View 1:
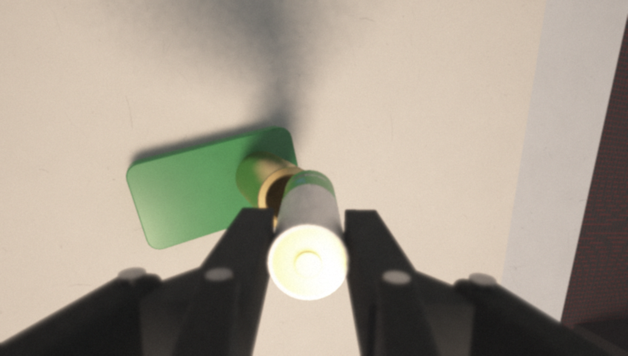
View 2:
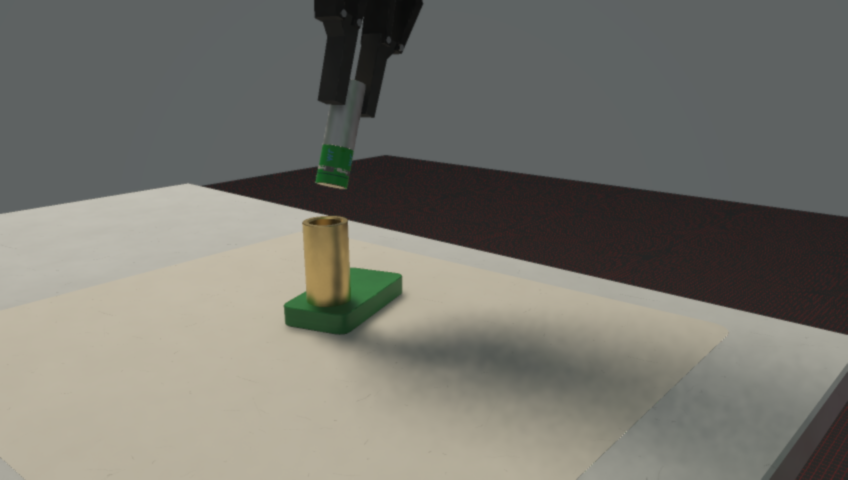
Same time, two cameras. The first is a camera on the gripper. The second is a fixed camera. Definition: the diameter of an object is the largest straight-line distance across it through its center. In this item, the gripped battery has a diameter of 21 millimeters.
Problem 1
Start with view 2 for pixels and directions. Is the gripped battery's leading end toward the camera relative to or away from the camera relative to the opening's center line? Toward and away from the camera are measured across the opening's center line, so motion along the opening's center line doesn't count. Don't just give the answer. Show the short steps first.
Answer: View 2: leading end at [331, 185], opening at [325, 221]
View 1: leading end at [309, 194], opening at [289, 198]
Let g be the gap along the axis, d the offset away from view 2's camera, and s the offset to the right in view 2
s ≈ 5.2 mm
In view 2 it looks 23.1 mm out along the axis: 0.97 g + 0.24 d = 23.1
In view 1 it looks -6.7 mm across the axis (down is positive): 1.0 d - 0.1 s = -6.7
Solving: g = 25.3 mm, d = -6.2 mm
=> toward
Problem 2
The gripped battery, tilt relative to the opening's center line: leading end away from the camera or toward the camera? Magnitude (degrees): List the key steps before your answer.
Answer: If it were straight, the gripped battery would be seen about 79° from end-on
It's seen about 95° from end-on
Its back end leans 95 - 79 = 16° away from the camera, so its leading end points toward the camera
=> toward, 16°
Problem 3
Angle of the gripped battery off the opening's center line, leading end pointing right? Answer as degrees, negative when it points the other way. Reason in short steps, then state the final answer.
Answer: Leading end at [331, 185]
50 mm back along its center line: [345, 111]
If it were straight, that would be at [327, 109]
The difference has a component of 17.6 px right
At about 1.54 px/mm, that's 17.6 / 1.54 = 11.4 mm
Its back end leans asin(11.4 / 50) = 13° that way, so its leading end points left
=> -13
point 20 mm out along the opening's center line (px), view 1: [303, 209]
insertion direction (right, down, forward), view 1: [-0.35, -0.19, 0.92]
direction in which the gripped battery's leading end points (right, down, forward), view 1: [-0.01, -0.22, 0.98]
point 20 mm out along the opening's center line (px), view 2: [323, 192]
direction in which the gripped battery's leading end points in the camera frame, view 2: [-0.18, 0.98, -0.03]
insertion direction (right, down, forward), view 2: [0.01, 0.96, 0.27]
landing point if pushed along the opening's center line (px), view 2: [332, 222]
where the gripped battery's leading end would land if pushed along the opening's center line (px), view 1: [291, 182]
